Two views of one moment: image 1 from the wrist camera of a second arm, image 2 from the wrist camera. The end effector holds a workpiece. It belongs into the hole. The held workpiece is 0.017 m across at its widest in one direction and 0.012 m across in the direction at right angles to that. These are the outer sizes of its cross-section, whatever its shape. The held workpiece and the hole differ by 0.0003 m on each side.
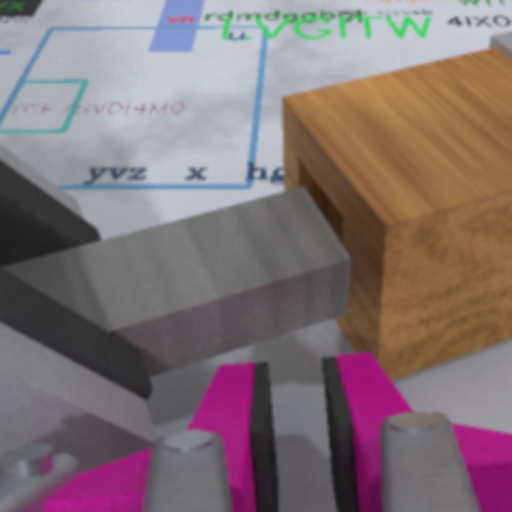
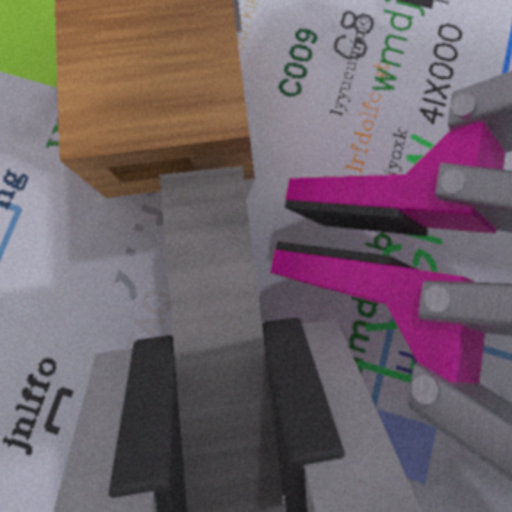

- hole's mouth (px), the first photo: (319, 215)
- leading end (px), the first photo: (324, 249)
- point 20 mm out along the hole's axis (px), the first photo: (205, 247)
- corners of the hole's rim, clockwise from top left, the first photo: (298, 157), (343, 216), (341, 276), (299, 214)
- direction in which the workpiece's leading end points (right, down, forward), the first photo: [0.93, -0.24, 0.29]
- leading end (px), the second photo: (202, 178)
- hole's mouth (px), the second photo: (153, 170)
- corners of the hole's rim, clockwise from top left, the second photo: (106, 167), (189, 156), (196, 172), (121, 182)
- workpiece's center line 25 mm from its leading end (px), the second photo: (214, 295)
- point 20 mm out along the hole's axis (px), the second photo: (160, 260)
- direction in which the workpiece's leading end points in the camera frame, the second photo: [-0.14, -0.95, 0.28]
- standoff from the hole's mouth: 4.0 mm
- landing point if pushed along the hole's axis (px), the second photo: (200, 160)
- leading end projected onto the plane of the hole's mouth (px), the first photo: (348, 242)
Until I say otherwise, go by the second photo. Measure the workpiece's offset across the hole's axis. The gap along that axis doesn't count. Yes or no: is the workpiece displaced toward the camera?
Yes
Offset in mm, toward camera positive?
4.1 mm
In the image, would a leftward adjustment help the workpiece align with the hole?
Yes
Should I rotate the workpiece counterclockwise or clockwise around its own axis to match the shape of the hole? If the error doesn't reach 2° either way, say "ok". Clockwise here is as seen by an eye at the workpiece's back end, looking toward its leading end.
counterclockwise
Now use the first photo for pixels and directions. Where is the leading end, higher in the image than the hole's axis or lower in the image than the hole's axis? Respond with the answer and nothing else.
lower
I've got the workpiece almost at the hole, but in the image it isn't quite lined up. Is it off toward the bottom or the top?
bottom
